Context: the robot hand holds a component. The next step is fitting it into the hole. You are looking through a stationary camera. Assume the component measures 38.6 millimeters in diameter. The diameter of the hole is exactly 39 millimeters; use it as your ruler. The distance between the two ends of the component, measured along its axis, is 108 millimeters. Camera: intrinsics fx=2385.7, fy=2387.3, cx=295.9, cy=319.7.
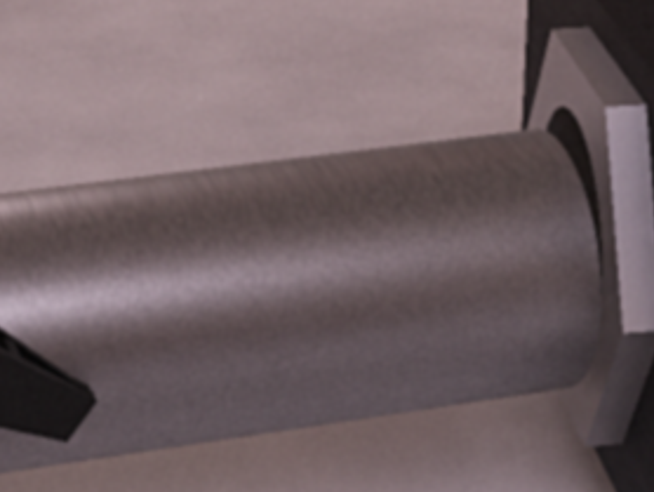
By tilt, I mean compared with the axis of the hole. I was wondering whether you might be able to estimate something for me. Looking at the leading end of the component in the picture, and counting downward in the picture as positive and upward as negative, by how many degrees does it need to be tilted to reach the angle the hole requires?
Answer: +4°
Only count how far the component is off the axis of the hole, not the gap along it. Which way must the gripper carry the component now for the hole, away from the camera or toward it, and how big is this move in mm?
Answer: Away from the camera, 3.9 mm.
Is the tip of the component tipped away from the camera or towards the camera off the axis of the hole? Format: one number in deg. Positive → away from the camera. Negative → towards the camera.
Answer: 7
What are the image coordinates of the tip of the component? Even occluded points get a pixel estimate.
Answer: (549, 258)
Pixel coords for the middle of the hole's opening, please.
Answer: (568, 237)
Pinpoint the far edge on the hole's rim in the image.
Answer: (538, 239)
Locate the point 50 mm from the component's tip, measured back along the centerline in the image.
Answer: (221, 303)
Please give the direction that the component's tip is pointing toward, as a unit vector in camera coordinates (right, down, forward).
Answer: [0.96, -0.13, 0.25]
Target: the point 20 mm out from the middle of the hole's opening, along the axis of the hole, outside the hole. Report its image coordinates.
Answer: (436, 245)
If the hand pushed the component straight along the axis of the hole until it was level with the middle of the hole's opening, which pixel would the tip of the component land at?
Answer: (575, 257)
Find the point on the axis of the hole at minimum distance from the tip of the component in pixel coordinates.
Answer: (542, 238)
